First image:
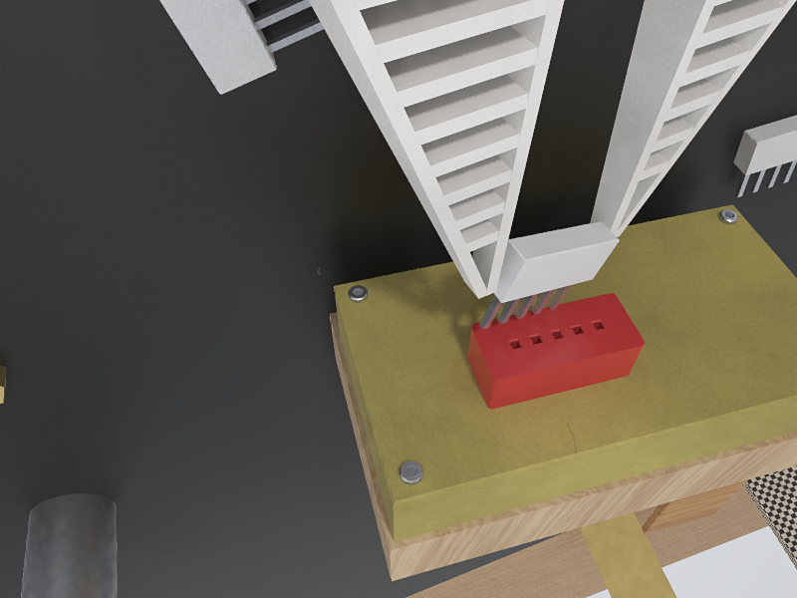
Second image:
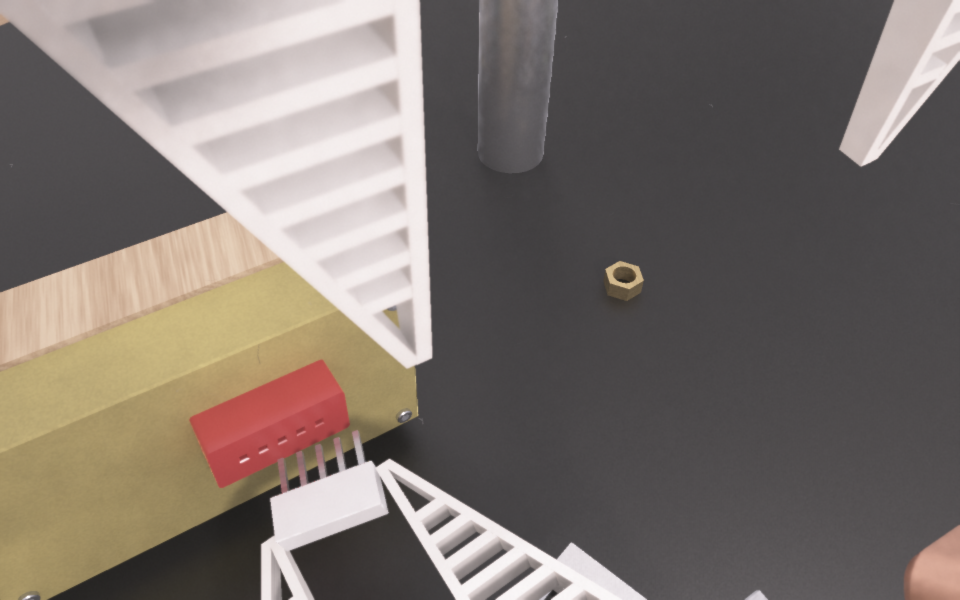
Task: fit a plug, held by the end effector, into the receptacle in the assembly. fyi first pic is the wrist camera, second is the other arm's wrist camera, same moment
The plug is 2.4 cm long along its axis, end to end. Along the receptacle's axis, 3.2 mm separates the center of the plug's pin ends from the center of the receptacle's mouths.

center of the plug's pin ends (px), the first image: (518, 316)
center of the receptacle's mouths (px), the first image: (557, 334)
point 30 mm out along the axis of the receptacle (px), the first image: (586, 240)
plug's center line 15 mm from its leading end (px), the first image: (547, 269)
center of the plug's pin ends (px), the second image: (318, 446)
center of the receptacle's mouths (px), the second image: (282, 440)
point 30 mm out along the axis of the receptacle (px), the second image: (333, 533)
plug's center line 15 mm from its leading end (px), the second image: (327, 496)
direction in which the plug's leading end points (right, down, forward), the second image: [-0.27, -0.70, 0.66]
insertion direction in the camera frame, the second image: [-0.53, -0.63, 0.57]
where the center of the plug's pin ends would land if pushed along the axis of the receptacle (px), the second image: (313, 437)
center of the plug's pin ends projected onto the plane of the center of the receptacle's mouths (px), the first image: (517, 324)

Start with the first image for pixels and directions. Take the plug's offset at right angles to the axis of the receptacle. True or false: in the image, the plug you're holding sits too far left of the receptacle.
True

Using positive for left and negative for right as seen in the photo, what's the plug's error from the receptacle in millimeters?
+9 mm

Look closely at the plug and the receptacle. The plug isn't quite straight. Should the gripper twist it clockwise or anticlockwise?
clockwise

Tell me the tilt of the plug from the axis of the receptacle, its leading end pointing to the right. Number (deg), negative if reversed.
-14

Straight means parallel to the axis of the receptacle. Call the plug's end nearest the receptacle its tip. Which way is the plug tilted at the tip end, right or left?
Left

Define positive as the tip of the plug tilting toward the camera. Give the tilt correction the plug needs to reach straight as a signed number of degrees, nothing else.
-9

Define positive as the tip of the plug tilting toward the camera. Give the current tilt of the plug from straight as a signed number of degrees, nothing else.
9
